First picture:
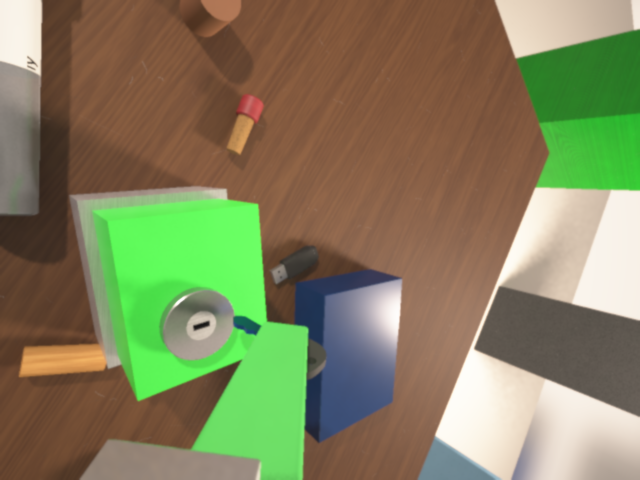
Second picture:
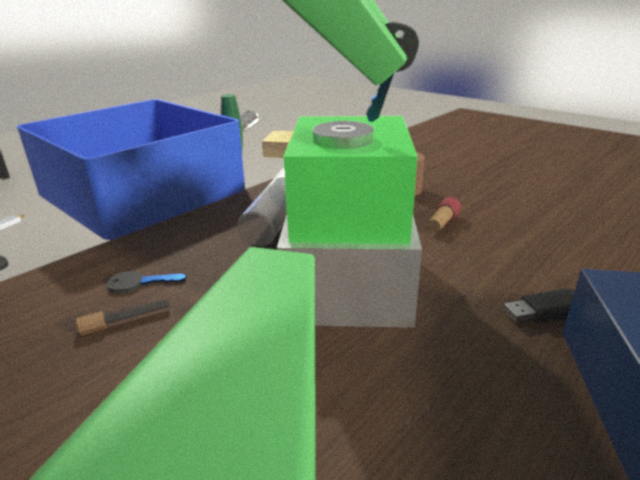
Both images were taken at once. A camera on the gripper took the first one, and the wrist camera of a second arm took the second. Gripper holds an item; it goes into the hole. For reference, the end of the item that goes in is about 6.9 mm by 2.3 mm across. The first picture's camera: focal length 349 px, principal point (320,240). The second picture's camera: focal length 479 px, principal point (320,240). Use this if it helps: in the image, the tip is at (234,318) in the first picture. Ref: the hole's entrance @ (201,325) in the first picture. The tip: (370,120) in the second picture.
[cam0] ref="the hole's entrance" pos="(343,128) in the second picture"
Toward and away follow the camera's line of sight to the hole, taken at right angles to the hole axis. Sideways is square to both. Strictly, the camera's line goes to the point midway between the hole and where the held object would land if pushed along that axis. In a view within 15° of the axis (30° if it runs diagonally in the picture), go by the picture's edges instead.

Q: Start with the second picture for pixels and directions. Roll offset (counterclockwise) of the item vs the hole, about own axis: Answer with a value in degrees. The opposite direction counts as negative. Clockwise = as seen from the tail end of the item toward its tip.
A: 1
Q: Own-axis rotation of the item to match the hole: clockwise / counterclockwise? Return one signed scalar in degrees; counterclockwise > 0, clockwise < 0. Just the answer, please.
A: -1
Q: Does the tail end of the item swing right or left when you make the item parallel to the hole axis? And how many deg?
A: left, 15°
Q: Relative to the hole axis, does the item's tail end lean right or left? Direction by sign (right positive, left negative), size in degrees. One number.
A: 15
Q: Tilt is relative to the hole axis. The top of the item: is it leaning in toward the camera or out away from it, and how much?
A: In toward the camera, 11 degrees
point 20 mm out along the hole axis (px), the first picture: (220,342)
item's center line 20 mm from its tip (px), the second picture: (382,83)
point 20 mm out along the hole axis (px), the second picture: (343,87)
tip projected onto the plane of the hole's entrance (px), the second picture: (370,128)
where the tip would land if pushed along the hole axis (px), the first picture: (231,315)
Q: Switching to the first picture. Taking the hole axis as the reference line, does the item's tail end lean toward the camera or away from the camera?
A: away
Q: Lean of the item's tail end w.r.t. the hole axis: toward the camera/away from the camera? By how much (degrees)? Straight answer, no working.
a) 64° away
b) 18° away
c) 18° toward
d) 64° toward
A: b
